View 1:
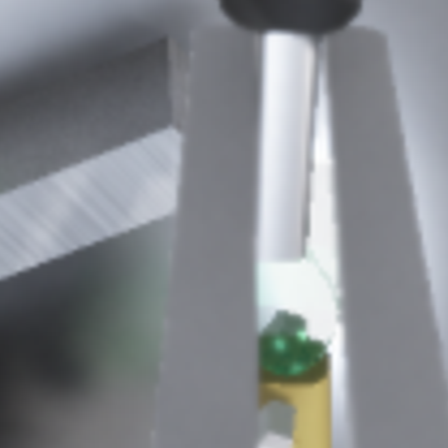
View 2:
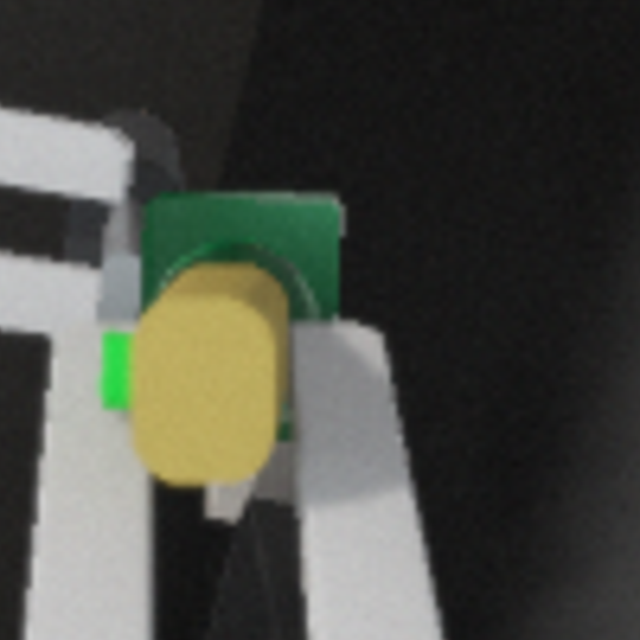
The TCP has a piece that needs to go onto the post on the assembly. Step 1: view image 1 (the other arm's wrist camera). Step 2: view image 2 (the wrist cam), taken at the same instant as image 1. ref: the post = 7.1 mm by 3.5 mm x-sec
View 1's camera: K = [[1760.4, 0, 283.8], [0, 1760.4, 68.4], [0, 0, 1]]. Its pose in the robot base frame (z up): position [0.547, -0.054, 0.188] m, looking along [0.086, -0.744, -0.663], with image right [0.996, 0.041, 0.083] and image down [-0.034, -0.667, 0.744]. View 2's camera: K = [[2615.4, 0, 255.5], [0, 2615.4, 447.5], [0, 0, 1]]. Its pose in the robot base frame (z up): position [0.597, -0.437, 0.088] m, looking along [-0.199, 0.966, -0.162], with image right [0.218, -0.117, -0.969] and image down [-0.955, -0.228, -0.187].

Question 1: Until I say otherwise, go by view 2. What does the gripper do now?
Tilt the piece's rear end 5° right and 4° toward the bottom of the picture, pivoting on its leading end. Twist it 7° clockwise, as seen from its rear end. Move the piece 10.4 mm left and 0.8 mm toward the top of the picture. Then slide it straight on.
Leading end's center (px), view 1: (282, 198)
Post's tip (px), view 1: (278, 251)
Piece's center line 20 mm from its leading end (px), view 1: (285, 312)
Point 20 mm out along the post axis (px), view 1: (273, 354)
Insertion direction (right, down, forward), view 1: [0.03, -0.72, -0.69]
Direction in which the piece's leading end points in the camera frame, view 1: [-0.02, -0.79, -0.62]
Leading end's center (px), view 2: (246, 307)
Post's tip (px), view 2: (119, 294)
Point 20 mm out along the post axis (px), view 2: (116, 335)
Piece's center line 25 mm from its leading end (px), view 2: (229, 340)
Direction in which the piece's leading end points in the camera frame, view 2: [0.05, -0.15, 0.99]
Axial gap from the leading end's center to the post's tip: 2.3 mm
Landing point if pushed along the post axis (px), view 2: (245, 303)
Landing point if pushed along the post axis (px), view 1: (282, 186)

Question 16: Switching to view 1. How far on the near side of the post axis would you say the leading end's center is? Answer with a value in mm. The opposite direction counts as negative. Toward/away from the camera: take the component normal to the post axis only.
-10.4

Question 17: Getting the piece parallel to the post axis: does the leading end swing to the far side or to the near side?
Near side

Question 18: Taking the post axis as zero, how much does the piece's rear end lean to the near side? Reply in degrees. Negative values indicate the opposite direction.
5
